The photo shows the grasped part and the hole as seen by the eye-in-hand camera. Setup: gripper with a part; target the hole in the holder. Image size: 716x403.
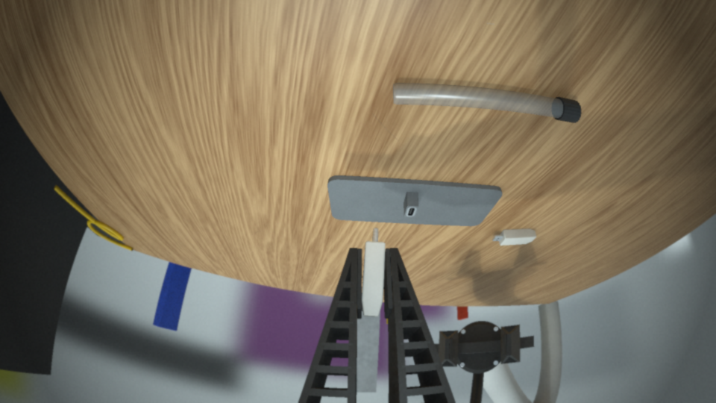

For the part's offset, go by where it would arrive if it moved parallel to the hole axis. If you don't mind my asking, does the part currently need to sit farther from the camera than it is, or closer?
farther
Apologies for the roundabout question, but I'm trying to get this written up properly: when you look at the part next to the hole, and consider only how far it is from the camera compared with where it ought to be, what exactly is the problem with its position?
It's too close to the camera
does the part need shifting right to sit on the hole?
yes
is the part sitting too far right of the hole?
no
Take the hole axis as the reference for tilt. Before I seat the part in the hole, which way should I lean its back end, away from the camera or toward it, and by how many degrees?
Toward the camera, by 6 degrees.
